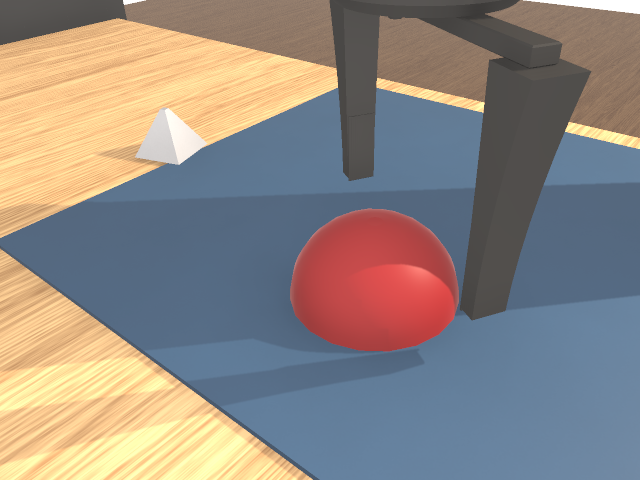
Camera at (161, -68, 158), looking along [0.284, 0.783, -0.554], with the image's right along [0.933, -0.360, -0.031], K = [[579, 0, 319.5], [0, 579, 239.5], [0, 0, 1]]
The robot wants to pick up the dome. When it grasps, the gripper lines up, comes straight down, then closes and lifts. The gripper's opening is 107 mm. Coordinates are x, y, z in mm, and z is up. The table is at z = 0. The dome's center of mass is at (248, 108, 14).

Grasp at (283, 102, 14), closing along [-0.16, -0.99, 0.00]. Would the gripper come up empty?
Yes.
